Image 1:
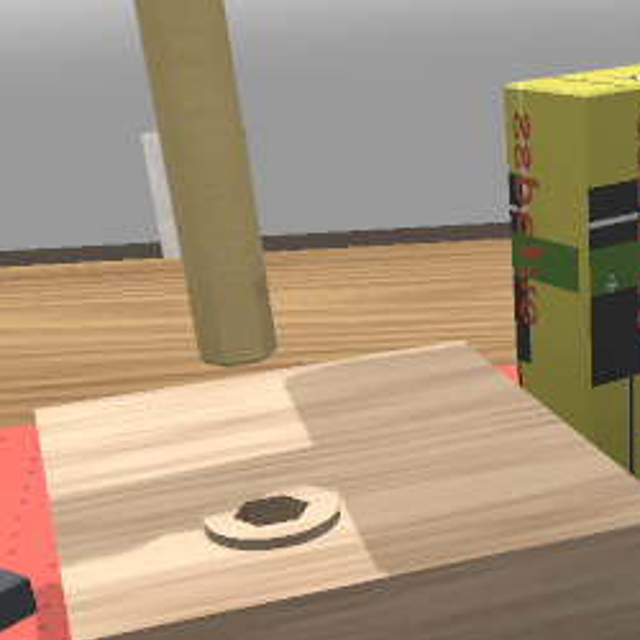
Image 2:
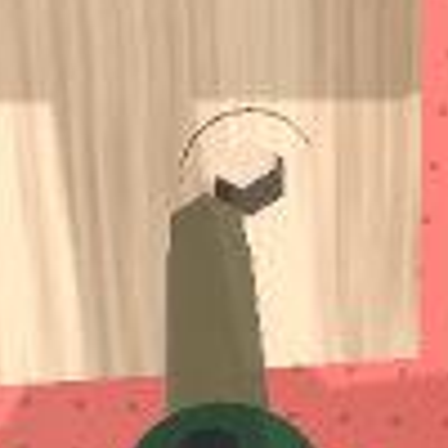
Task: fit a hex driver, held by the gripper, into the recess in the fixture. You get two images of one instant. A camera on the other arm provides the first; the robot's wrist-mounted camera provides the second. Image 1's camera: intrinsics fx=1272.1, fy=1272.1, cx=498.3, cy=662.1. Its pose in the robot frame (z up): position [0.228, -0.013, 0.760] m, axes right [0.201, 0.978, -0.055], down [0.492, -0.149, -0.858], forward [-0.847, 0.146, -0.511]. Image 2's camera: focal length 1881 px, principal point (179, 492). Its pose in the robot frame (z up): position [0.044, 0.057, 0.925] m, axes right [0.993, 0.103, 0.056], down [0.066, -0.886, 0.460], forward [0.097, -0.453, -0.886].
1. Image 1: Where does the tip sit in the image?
(239, 358)

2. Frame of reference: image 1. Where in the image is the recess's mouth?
(271, 510)

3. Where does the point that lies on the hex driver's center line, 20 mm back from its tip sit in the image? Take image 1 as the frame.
(211, 191)

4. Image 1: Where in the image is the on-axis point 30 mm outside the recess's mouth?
(234, 275)

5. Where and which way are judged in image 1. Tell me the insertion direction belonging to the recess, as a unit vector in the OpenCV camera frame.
[0.05, 0.86, 0.51]

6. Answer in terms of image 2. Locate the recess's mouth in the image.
(249, 179)

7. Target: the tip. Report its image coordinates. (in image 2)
(207, 230)

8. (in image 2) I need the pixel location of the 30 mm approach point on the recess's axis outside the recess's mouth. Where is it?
(272, 261)

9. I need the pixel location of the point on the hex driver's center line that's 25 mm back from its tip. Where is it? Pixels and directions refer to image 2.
(212, 310)

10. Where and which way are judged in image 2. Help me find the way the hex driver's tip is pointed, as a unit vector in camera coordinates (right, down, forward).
[-0.01, -0.46, 0.89]

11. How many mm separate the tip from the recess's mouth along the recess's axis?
18.3 mm

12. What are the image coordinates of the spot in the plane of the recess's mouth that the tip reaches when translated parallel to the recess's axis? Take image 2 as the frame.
(197, 182)

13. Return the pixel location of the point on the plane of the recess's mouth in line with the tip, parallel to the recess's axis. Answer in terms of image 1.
(261, 492)

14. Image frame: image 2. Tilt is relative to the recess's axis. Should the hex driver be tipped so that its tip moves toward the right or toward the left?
Its tip should move toward the left.

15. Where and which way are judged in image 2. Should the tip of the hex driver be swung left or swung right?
It should be swung left.

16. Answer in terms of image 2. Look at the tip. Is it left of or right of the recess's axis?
left

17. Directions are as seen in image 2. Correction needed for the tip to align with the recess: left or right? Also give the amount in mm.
6.4 mm right

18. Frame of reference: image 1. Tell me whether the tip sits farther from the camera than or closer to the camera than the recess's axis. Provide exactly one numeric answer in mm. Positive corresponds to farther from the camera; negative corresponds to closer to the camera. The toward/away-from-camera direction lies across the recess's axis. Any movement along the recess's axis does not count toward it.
6.5

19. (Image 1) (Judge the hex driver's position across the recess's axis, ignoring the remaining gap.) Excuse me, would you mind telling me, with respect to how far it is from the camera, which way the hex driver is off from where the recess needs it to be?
Too far from the camera
